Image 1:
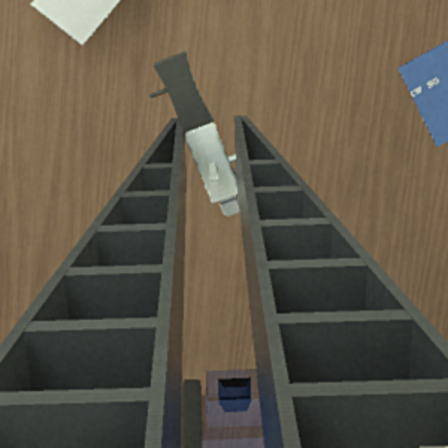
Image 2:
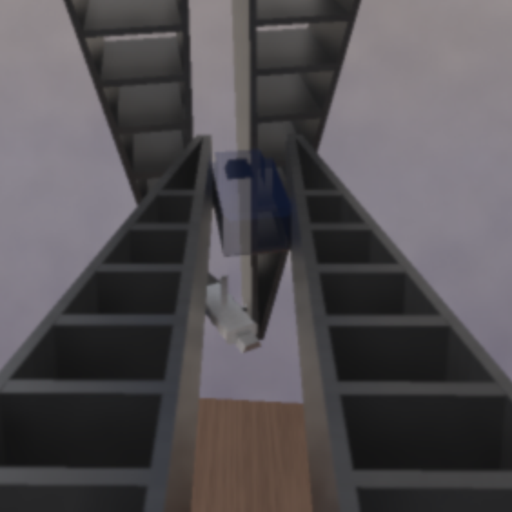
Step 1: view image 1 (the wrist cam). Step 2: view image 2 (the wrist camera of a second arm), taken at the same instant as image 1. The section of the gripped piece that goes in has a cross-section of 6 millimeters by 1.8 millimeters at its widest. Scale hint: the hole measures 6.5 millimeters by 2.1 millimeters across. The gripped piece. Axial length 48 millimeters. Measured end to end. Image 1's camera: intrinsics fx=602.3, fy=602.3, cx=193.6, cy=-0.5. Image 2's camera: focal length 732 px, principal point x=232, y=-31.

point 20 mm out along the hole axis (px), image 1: x=231, y=296
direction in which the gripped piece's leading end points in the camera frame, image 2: [0.45, 0.13, -0.88]
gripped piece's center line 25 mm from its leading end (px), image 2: x=211, y=296
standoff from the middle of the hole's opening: 1.4 mm
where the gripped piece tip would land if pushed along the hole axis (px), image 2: x=253, y=350
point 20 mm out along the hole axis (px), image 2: x=226, y=127
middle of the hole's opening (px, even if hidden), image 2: x=237, y=162
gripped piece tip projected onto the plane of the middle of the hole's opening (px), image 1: x=233, y=216

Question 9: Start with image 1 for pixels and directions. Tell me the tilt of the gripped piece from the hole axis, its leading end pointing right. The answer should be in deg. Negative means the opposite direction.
19

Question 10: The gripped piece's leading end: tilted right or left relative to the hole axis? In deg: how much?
right, 19°

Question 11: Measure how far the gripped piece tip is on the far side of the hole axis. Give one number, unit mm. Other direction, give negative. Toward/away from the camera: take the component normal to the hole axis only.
53.5

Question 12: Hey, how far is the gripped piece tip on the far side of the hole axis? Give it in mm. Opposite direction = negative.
53.5
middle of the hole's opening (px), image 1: x=234, y=382
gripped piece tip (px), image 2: x=252, y=346
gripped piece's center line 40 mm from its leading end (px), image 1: x=180, y=85

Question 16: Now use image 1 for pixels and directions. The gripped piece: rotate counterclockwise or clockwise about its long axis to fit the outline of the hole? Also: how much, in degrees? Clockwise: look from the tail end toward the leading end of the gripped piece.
clockwise, 1°
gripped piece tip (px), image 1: x=233, y=212

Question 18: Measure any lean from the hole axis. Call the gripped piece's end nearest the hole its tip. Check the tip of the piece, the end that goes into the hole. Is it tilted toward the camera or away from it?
Toward the camera

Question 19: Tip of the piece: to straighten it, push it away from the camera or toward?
Away

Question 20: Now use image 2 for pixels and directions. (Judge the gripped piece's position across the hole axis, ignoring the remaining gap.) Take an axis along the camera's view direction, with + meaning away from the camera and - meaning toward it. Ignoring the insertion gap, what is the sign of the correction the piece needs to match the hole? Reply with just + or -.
-

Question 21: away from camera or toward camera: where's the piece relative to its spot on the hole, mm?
away from camera, 53.0 mm
